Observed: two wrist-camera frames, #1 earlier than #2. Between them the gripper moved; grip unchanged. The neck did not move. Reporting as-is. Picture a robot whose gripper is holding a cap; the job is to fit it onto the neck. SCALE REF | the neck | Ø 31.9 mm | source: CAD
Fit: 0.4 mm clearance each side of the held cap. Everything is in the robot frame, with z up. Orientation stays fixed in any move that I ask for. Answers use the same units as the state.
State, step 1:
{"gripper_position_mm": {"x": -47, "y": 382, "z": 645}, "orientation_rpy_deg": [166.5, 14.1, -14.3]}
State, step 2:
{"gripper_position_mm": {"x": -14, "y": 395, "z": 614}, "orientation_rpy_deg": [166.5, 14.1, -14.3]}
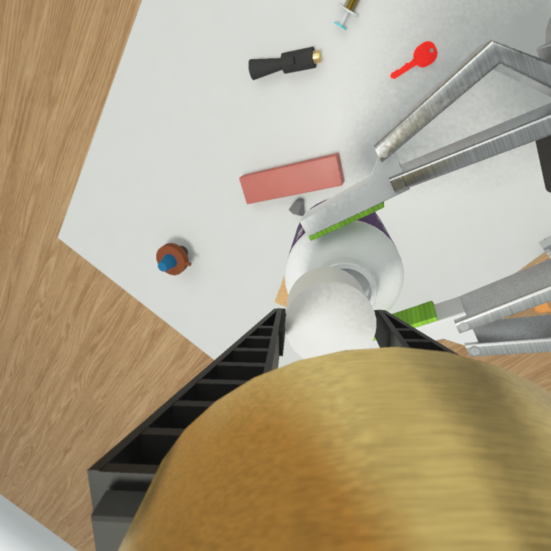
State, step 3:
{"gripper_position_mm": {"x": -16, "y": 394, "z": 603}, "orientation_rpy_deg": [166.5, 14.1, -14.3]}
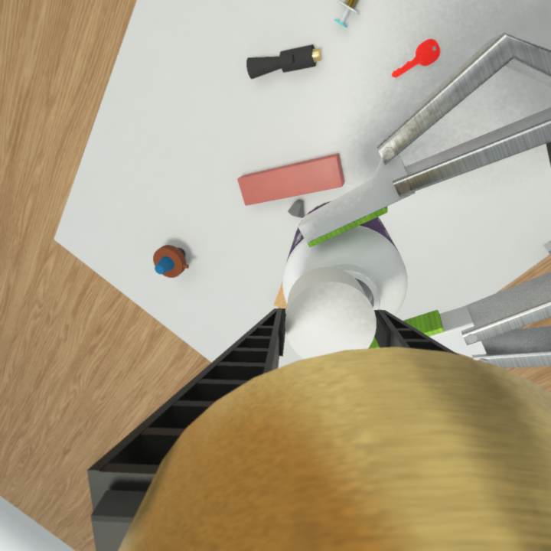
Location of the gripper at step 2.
{"x": -14, "y": 395, "z": 614}
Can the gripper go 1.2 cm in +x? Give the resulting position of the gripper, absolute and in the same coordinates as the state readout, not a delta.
{"x": -4, "y": 394, "z": 603}
